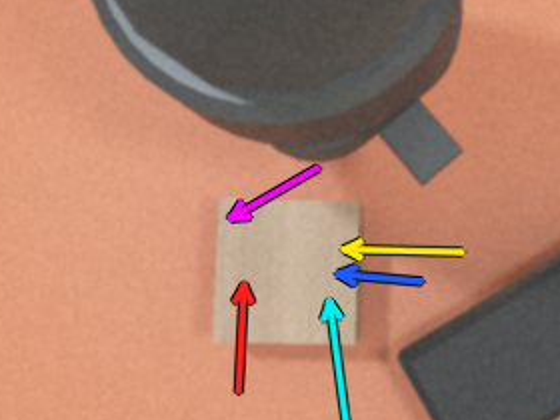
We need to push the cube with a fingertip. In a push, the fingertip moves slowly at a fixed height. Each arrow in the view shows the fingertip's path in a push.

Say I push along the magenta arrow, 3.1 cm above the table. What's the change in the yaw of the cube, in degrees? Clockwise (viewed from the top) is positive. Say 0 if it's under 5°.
-24
